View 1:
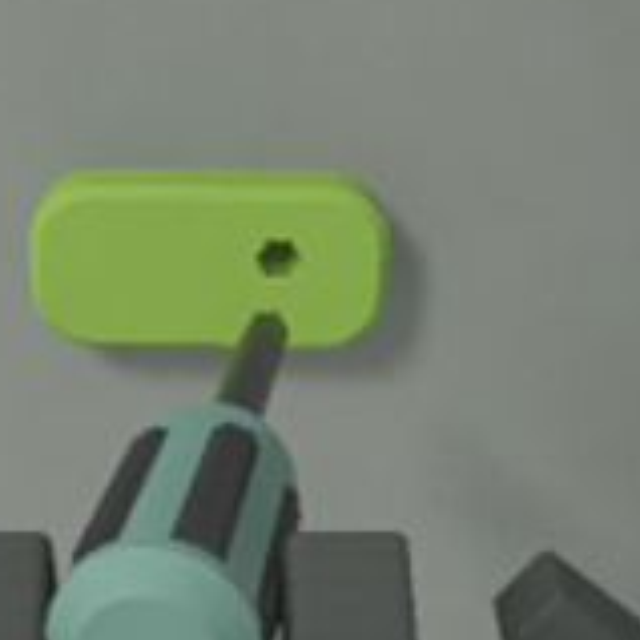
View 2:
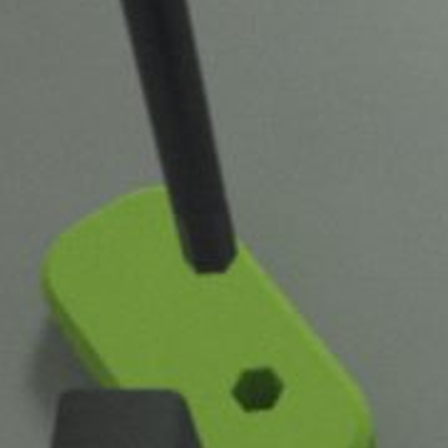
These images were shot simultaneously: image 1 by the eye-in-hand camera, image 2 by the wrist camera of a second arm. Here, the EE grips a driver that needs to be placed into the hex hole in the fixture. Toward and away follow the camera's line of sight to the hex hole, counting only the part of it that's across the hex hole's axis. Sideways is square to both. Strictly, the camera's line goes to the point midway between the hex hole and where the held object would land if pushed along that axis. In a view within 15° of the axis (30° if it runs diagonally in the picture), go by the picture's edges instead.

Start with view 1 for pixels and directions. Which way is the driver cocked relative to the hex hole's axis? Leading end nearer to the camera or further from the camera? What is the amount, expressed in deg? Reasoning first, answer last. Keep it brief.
Leading end at (267, 330)
50 mm back along its center line: (220, 459)
If it were straight, that would be at (273, 511)
The difference has a component of 51.6 px nearer to the camera
At about 8.03 px/mm, that's 51.6 / 8.03 = 6.4 mm
Its back end leans asin(6.4 / 50) = 7° that way, so its leading end points further from the camera
So: 7 degrees further

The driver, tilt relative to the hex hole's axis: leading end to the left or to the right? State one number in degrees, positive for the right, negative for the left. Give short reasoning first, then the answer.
Leading end at (267, 330)
50 mm back along its center line: (220, 459)
If it were straight, that would be at (273, 511)
The difference has a component of 50.5 px to the left
At about 9.19 px/mm, that's 50.5 / 9.19 = 5.5 mm
Its back end leans asin(5.5 / 50) = 6° that way, so its leading end points to the right
So: 6

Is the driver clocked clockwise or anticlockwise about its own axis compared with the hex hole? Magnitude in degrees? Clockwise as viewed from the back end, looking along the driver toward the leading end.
0 degrees

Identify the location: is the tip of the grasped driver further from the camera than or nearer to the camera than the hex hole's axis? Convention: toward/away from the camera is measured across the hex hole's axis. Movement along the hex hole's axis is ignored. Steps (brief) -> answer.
View 1: leading end at (267, 330), hex hole at (279, 260)
View 2: leading end at (211, 258), hex hole at (257, 389)
Let g be the gap along the axis, d the offset away from view 1's camera, and s the offset to the right in view 1
s ≈ -2.3 mm
In view 1 it looks 9.4 mm out along the axis: 0.35 g + 0.94 d + 0.01 s = 9.4
In view 2 it looks 16.2 mm out along the axis: 0.48 g - 0.31 d - 0.82 s = 16.2
Solving: g = 29.3 mm, d = -0.9 mm
So: nearer

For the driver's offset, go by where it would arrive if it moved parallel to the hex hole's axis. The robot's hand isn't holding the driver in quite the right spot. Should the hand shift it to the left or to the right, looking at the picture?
It should shift it to the right.

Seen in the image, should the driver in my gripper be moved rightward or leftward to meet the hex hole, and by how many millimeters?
Rightward, 2.3 mm
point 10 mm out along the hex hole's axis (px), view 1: (280, 284)
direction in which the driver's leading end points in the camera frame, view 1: [0.16, -0.39, 0.91]
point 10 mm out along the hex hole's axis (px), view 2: (244, 354)
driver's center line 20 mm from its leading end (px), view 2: (183, 134)
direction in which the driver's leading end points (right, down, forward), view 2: [0.00, 0.60, 0.80]
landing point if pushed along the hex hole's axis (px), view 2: (252, 374)
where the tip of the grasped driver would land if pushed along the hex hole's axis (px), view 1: (264, 255)
